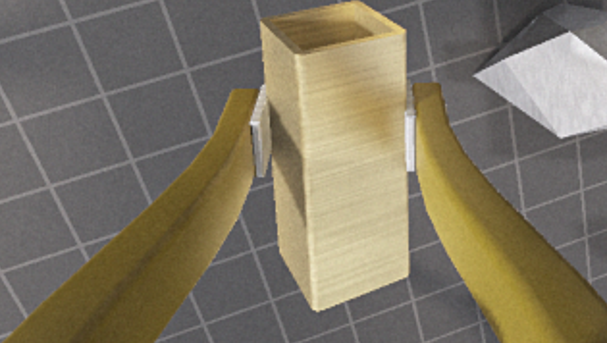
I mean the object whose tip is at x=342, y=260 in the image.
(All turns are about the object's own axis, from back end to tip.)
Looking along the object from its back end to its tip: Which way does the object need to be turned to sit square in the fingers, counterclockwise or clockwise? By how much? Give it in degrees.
26.0 degrees clockwise
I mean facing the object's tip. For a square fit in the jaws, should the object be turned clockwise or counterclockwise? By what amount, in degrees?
26.0 degrees counterclockwise
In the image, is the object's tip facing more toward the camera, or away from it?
Away
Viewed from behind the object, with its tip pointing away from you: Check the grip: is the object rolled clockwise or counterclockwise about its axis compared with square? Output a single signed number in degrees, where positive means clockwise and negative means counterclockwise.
-26.0
